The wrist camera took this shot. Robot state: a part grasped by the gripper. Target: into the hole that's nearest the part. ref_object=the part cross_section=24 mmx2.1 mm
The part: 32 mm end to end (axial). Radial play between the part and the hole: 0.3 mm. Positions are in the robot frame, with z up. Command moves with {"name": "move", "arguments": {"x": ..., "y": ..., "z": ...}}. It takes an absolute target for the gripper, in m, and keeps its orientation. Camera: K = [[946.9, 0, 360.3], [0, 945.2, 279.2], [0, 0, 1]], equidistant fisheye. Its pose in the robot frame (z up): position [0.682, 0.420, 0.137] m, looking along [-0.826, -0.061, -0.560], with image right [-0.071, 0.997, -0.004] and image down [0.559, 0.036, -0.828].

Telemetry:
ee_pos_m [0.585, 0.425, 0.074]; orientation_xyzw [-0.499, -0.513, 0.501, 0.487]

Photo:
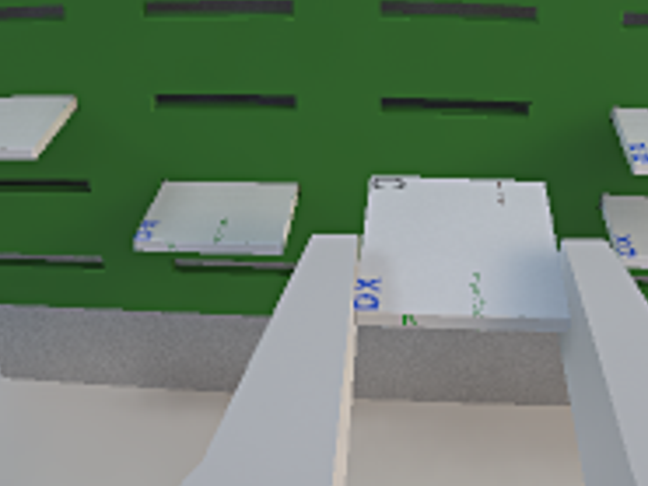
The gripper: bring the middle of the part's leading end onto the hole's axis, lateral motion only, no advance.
{"name": "move", "arguments": {"x": 0.585, "y": 0.425, "z": 0.074}}

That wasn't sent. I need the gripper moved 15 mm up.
{"name": "move", "arguments": {"x": 0.585, "y": 0.425, "z": 0.089}}

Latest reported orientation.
[-0.499, -0.513, 0.501, 0.487]
